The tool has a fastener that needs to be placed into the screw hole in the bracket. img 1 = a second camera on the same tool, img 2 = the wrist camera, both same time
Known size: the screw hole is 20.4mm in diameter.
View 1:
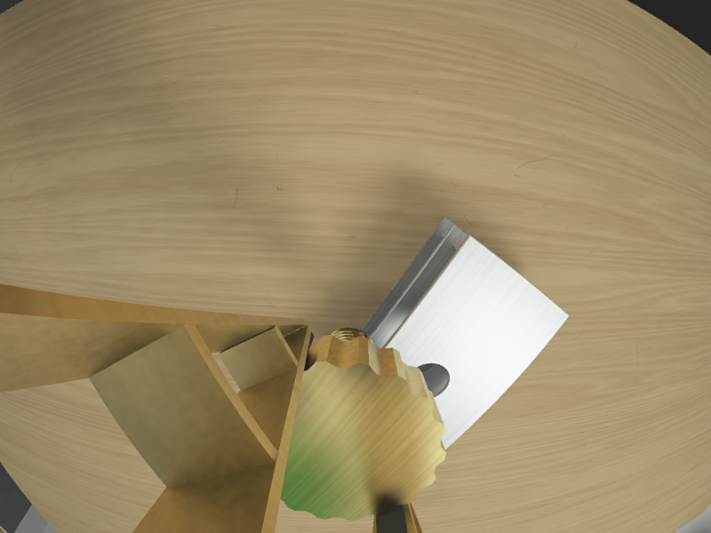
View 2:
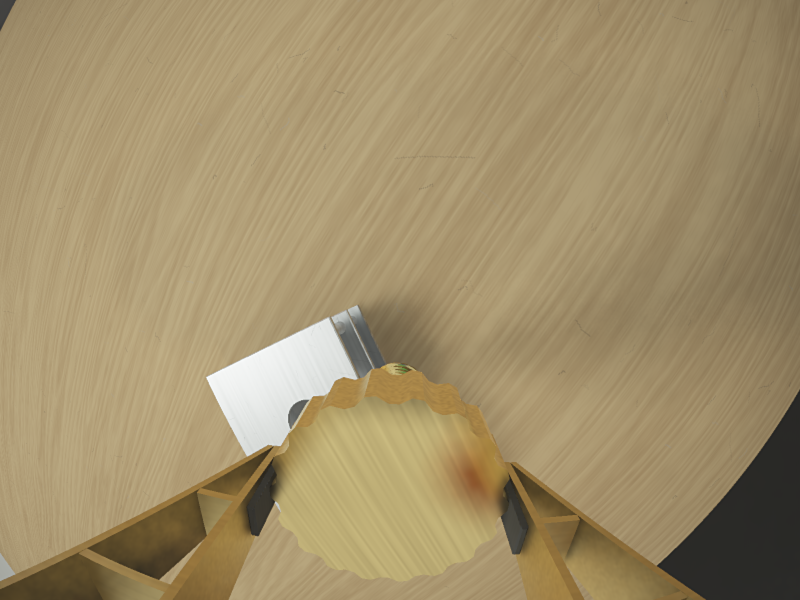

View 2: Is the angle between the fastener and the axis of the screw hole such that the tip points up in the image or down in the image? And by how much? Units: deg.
up, 2 degrees
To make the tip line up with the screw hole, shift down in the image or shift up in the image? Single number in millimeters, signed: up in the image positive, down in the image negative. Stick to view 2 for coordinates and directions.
-18.5
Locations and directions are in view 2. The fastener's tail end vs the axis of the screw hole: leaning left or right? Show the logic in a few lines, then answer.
Tip at (396, 388)
50 mm back along its center line: (391, 469)
If it were straight, that would be at (352, 458)
The difference has a component of 37.6 px right
At about 4.33 px/mm, that's 37.6 / 4.33 = 8.7 mm
Its tail end leans asin(8.7 / 50) = 10° that way, so its tip points left
So: right
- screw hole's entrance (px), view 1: (427, 382)
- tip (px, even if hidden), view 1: (349, 349)
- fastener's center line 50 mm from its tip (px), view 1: (342, 423)
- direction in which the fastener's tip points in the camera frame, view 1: [0.02, -0.15, 0.99]
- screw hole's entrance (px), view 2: (311, 423)
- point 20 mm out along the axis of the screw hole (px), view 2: (288, 446)
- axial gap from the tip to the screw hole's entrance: 2.6 mm
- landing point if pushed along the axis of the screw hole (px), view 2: (398, 386)
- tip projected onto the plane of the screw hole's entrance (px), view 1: (349, 346)
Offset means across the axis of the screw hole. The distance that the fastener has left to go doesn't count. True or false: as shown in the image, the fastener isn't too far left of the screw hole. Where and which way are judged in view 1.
False
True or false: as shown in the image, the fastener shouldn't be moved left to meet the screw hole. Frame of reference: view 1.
True
